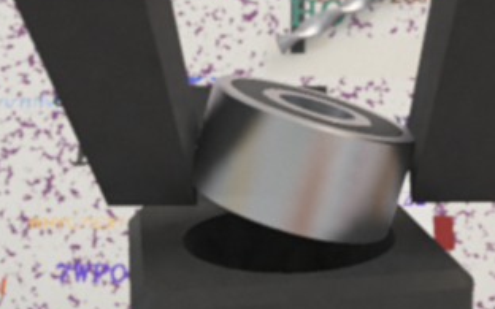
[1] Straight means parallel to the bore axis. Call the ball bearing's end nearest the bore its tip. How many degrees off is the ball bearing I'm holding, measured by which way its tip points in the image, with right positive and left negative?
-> -17°
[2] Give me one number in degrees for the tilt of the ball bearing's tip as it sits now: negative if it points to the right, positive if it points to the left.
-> +17°
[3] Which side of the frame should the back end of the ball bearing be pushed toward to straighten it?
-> Left
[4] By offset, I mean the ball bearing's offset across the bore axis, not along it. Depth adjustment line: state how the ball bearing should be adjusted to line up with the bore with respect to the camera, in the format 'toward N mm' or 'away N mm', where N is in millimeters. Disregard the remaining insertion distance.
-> toward 2 mm
